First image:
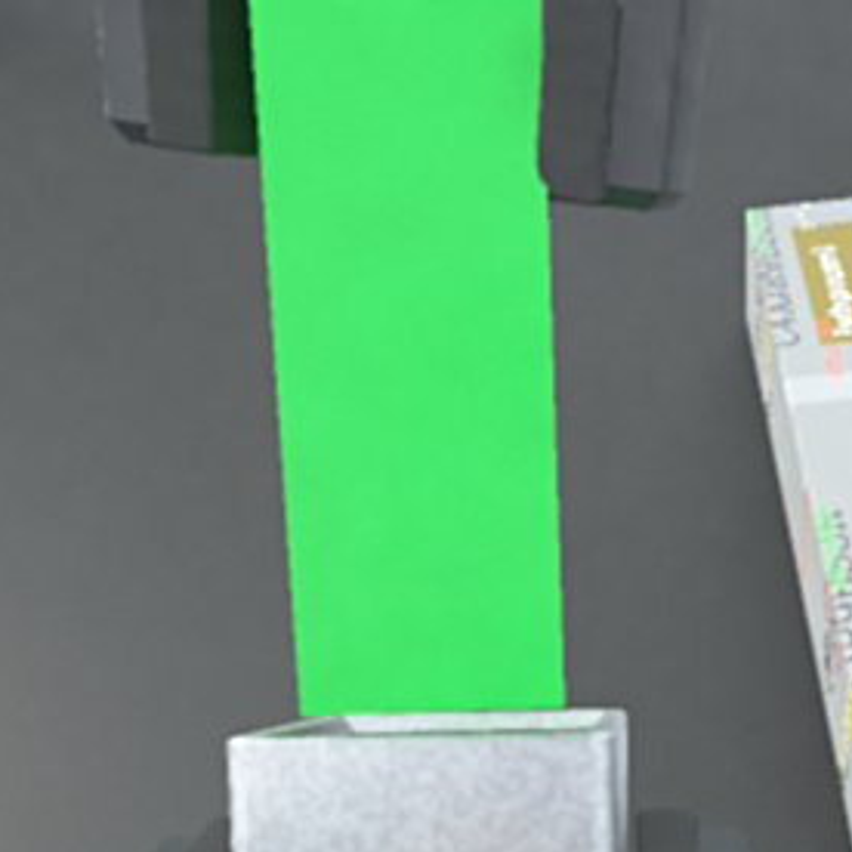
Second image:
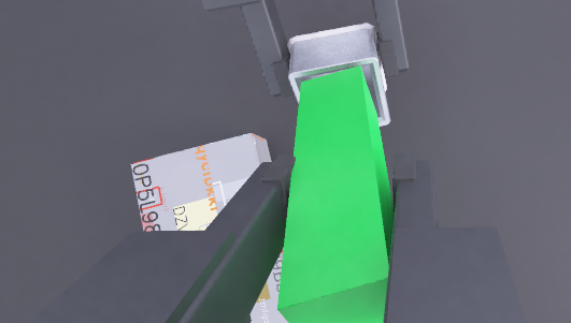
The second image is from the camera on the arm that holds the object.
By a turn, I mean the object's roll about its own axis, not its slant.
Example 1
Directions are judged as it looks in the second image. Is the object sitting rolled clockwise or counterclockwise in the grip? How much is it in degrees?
11° counterclockwise
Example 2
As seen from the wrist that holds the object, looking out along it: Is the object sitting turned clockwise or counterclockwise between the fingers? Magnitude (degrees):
11° counterclockwise
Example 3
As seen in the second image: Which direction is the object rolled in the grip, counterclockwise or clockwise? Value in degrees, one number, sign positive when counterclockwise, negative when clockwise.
11
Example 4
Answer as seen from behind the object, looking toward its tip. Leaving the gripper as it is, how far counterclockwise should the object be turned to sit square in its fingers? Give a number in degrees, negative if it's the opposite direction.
-11
